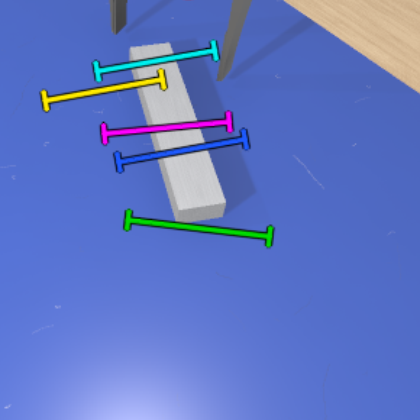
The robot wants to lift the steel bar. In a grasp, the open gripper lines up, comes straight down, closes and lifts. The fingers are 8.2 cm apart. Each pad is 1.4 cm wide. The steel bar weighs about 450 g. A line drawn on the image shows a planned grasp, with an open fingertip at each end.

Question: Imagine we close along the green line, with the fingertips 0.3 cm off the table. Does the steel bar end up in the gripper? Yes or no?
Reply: No
